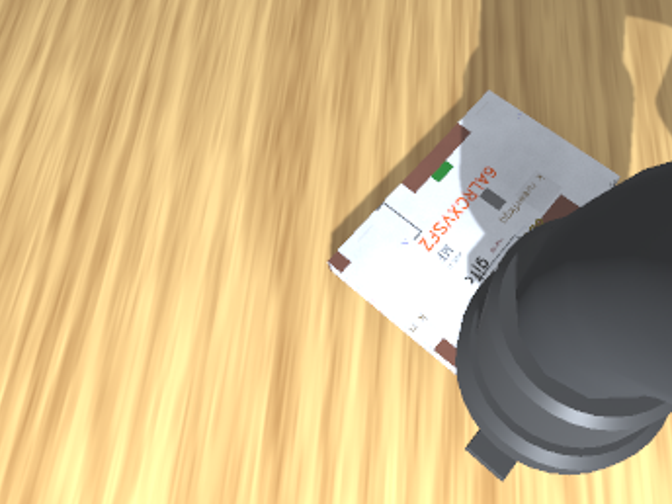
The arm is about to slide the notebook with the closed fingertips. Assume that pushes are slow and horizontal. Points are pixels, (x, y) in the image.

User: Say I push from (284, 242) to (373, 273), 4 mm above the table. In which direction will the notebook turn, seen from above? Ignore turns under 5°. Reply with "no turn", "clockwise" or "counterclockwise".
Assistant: counterclockwise
